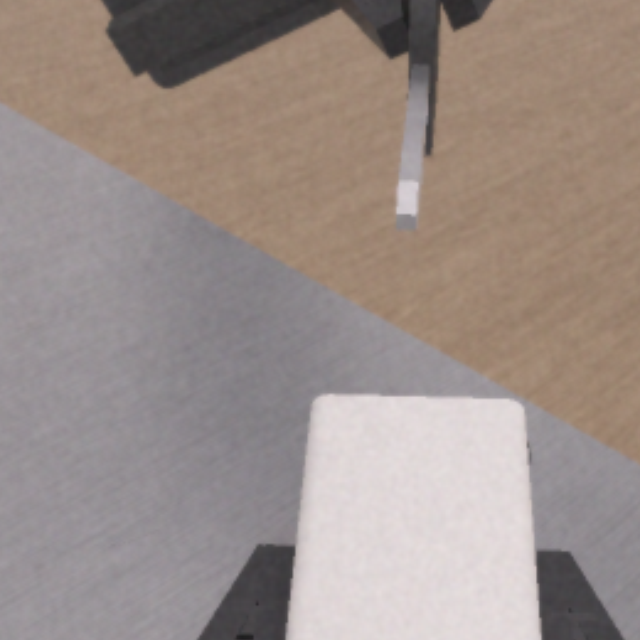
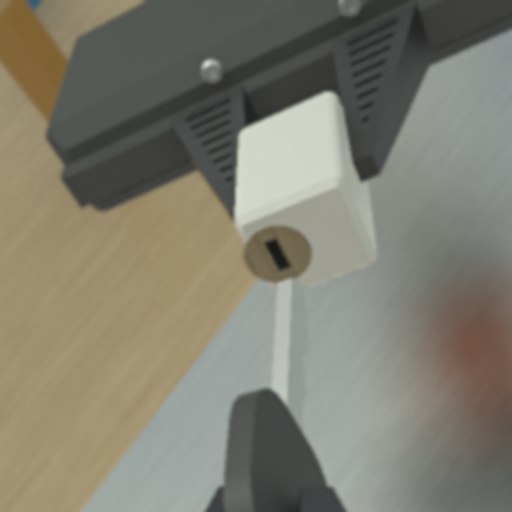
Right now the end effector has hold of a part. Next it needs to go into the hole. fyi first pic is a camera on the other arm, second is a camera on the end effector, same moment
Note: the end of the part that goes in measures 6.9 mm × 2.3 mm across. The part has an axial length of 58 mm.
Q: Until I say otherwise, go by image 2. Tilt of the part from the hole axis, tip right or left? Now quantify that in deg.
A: 2 degrees right
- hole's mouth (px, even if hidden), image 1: (470, 459)
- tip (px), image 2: (293, 285)
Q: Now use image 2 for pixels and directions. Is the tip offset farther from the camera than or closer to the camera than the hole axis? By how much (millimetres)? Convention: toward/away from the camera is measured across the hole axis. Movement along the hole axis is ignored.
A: 13 mm closer
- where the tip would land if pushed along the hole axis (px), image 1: (401, 378)
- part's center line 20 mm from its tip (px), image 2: (290, 374)
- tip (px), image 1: (406, 222)
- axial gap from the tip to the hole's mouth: 27 mm
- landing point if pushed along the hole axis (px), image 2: (291, 191)
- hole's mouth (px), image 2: (277, 254)
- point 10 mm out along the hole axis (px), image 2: (277, 287)
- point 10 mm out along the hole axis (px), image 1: (469, 396)
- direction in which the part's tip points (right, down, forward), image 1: [-0.08, 0.76, -0.65]
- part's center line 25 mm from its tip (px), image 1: (418, 112)
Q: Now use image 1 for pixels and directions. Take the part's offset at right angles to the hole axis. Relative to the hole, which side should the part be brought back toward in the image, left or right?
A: Right
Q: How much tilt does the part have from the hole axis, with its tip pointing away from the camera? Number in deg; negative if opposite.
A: 0
